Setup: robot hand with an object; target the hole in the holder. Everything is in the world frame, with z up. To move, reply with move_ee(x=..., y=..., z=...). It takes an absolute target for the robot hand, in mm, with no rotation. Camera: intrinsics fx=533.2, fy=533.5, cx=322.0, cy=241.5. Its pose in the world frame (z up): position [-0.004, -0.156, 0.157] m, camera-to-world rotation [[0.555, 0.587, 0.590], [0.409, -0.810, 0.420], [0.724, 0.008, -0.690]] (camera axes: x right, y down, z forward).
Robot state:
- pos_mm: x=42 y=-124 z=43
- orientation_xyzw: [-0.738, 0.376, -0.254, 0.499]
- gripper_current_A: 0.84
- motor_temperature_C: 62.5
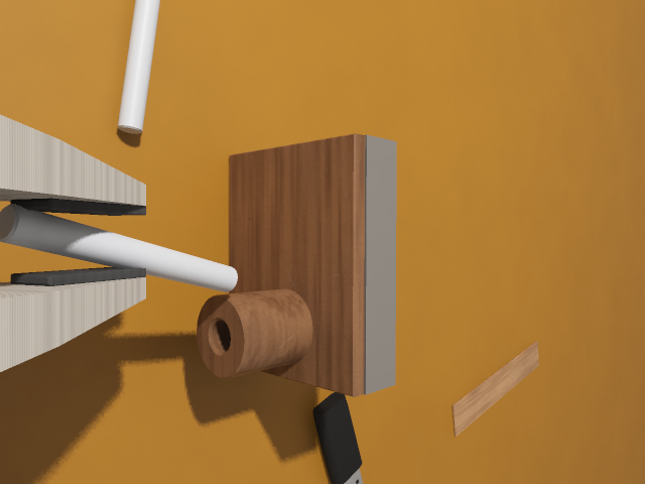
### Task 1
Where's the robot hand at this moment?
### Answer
x=42 y=-124 z=43
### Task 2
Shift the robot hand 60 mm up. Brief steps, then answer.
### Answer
Now at x=42 y=-124 z=43
Move by x=0 y=0 z=60
x: 42 + 0 = 42
y: -124 + 0 = -124
z: 43 + 60 = 103
Final answer: move_ee(x=42, y=-124, z=103)
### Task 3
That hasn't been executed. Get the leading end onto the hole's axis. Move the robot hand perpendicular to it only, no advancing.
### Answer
move_ee(x=52, y=-137, z=37)
